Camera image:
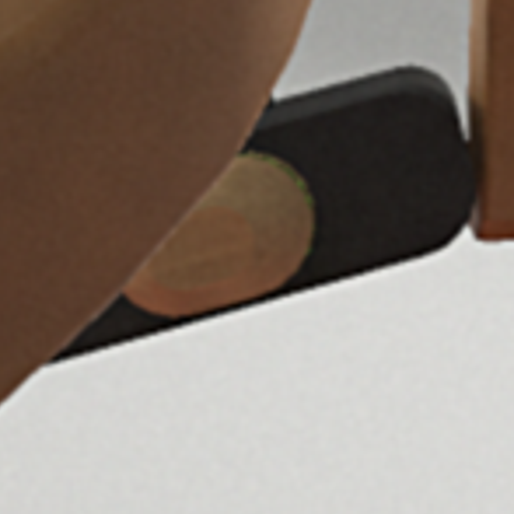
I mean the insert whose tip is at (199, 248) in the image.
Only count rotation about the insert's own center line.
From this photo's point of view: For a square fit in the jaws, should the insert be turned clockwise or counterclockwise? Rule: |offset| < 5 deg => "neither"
clockwise
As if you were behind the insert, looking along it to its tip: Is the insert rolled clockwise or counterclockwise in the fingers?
clockwise
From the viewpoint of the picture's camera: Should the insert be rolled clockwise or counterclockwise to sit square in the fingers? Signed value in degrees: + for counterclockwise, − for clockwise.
-16
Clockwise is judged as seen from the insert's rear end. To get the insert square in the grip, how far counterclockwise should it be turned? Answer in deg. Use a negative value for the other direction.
16
